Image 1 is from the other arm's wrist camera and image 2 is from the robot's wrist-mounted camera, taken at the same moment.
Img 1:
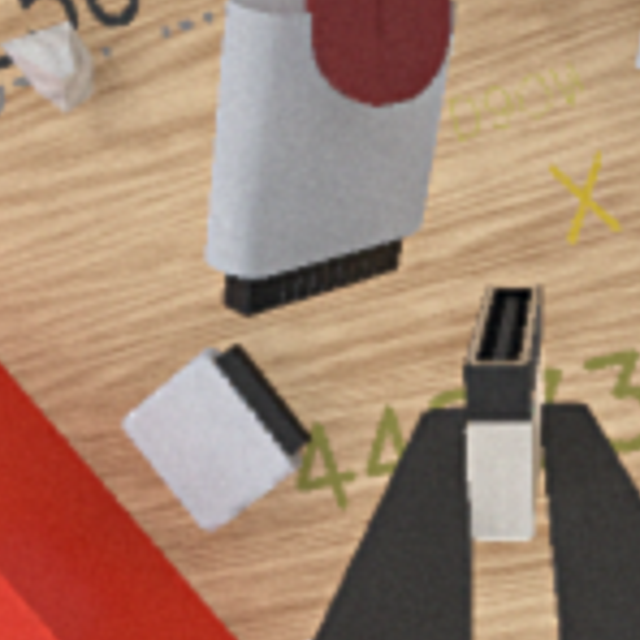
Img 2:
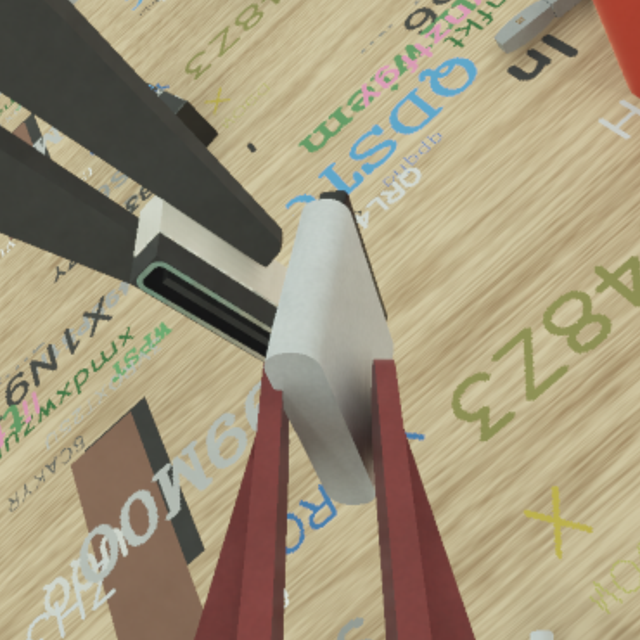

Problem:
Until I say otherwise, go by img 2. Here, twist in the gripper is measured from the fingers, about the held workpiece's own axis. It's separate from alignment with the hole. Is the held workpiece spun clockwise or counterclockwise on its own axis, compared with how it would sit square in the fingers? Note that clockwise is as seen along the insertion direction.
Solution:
counterclockwise
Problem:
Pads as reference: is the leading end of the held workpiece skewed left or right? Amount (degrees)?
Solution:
9 deg right
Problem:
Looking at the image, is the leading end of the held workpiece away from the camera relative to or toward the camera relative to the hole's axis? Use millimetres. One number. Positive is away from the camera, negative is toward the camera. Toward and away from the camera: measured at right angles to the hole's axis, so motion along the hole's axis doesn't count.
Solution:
-13.0
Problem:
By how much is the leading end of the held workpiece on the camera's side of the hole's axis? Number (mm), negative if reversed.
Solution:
13.0
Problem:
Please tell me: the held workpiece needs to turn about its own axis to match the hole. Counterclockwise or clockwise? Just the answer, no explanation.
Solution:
counterclockwise
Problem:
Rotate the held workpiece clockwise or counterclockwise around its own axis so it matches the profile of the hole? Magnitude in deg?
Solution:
31 deg counterclockwise
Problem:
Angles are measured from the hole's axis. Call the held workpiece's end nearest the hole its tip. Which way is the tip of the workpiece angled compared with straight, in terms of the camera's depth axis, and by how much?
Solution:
Toward the camera, 6°
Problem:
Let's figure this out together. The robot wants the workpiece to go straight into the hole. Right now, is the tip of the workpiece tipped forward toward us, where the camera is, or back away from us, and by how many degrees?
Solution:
Forward toward us, 6 degrees.
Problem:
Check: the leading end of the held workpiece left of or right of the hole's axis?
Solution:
right
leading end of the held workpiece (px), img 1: [315, 286]
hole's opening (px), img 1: [506, 321]
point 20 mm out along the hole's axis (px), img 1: [501, 170]
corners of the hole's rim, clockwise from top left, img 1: [494, 287], [533, 287], [520, 363], [474, 363]
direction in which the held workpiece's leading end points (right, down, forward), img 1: [-0.21, 0.85, 0.47]
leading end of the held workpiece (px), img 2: [355, 259]
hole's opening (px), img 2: [220, 316]
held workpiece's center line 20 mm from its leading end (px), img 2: [341, 342]
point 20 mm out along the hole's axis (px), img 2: [218, 393]
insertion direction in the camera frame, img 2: [-0.14, -0.67, 0.73]
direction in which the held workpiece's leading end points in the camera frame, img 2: [0.08, -0.74, 0.67]
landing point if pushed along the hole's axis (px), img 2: [354, 252]
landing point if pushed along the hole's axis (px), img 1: [317, 301]
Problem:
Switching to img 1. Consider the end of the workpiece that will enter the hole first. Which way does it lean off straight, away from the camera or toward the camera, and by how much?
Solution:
Away from the camera, 7°
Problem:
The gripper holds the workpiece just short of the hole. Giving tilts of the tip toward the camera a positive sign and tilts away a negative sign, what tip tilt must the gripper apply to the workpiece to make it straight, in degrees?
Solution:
+7°
